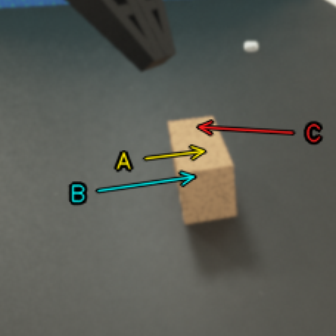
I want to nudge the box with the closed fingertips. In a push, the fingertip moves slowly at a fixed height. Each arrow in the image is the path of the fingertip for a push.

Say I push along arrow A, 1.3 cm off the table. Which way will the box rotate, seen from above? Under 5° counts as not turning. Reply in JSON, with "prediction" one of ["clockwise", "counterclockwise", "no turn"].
{"prediction": "clockwise"}
